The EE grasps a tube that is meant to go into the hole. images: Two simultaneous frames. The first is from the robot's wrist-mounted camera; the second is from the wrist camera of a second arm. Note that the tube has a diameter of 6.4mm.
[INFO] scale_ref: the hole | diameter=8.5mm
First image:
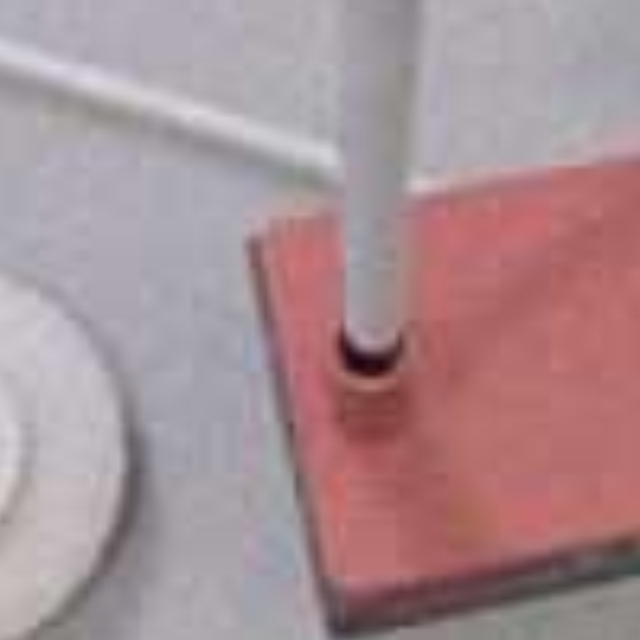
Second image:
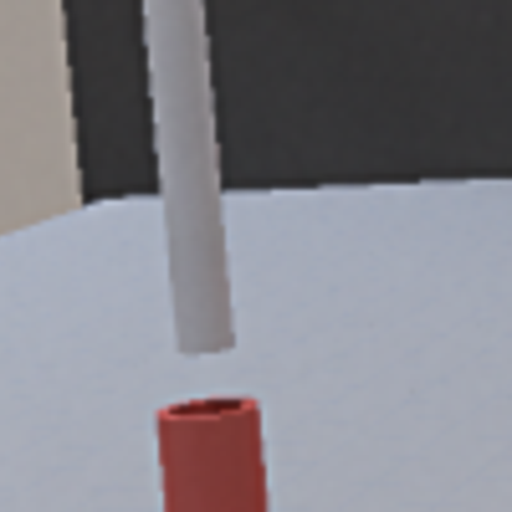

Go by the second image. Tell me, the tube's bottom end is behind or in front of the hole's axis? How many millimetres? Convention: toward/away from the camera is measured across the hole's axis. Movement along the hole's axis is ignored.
behind, 0.4 mm

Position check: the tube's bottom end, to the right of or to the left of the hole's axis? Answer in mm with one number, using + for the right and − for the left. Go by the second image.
0.5

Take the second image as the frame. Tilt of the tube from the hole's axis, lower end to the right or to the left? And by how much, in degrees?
0°
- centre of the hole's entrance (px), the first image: (369, 345)
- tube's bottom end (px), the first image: (373, 327)
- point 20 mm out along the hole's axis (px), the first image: (369, 295)
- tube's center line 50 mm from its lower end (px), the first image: (375, 164)
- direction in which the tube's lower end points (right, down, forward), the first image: [-0.05, 0.13, 0.99]
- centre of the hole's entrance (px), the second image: (207, 407)
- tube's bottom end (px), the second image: (206, 348)
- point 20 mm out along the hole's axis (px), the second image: (189, 226)
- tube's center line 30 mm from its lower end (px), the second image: (180, 76)
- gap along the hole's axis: 6.4 mm
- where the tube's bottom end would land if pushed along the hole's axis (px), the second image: (211, 406)
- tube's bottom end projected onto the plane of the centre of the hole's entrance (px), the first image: (373, 342)
